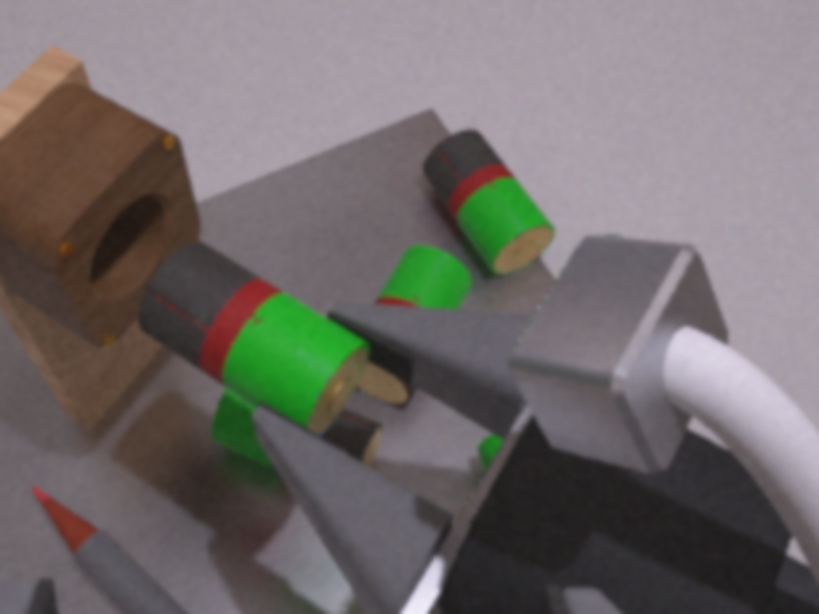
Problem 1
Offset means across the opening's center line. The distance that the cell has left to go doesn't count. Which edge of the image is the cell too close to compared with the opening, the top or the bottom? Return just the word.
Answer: bottom
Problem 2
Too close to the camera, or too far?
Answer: Too far.
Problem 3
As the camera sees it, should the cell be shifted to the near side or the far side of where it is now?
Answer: the near side
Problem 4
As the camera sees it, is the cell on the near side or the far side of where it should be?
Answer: the far side
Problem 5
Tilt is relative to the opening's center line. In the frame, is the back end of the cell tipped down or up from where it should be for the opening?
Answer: down
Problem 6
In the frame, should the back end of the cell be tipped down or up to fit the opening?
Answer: up
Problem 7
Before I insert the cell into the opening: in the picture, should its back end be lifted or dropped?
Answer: Lifted
